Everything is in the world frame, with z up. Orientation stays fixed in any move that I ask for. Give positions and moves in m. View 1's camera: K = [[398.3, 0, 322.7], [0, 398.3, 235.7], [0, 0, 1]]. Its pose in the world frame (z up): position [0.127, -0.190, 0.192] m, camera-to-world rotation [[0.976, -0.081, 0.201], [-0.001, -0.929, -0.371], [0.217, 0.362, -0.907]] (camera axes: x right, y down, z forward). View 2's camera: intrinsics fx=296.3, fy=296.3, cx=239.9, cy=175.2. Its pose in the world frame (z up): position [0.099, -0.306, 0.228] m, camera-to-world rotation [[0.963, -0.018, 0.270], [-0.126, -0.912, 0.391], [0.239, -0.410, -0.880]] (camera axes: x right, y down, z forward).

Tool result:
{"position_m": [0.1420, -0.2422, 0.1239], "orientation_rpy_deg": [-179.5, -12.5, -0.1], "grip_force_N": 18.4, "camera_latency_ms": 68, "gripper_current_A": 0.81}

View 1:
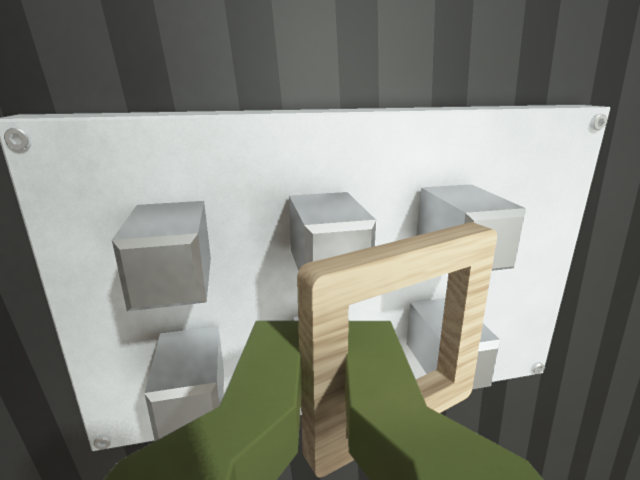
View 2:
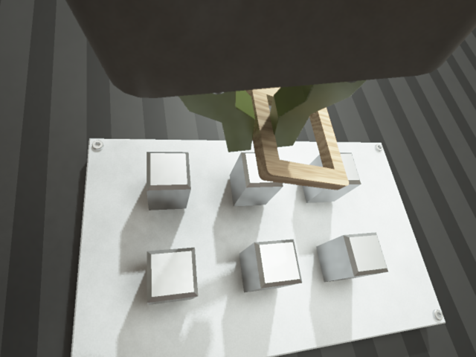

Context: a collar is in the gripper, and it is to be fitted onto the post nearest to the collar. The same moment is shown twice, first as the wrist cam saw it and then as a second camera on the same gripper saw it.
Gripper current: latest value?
0.81 A
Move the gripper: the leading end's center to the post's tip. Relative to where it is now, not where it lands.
[-0.0018, 0.0028, -0.0350]
